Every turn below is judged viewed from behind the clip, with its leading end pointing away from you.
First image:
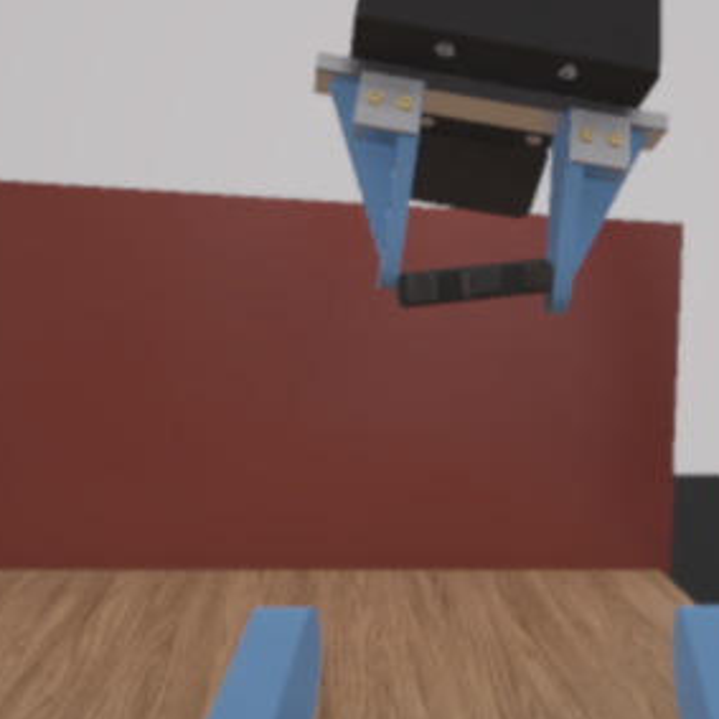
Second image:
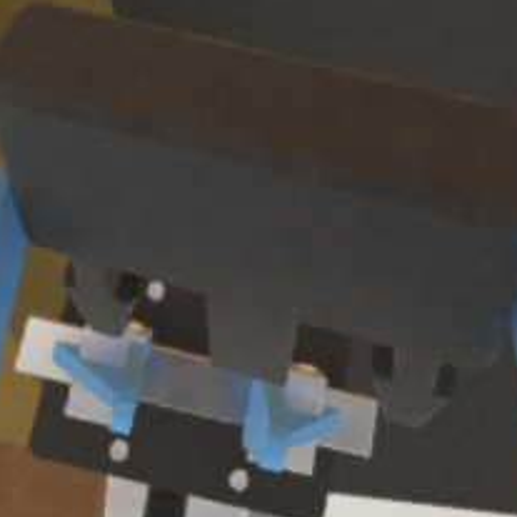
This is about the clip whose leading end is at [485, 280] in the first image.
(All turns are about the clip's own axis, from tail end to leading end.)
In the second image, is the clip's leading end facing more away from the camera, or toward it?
away
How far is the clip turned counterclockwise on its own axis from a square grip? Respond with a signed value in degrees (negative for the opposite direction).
-15
